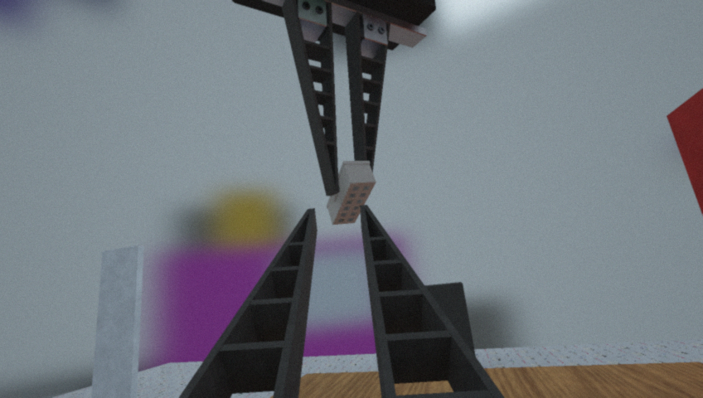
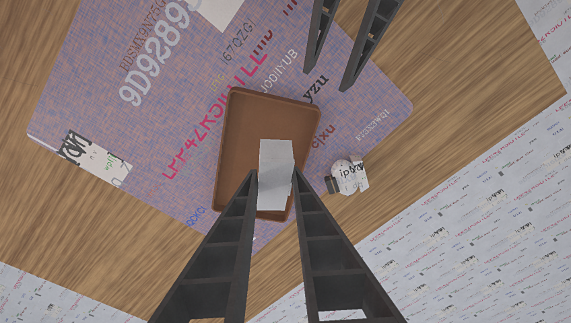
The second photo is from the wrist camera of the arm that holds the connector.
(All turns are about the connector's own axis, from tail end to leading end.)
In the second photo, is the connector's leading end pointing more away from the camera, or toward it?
Away
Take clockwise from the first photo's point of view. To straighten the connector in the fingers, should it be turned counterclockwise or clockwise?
Clockwise
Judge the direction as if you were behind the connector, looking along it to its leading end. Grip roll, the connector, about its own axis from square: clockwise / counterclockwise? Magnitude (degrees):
Clockwise, 8 deg
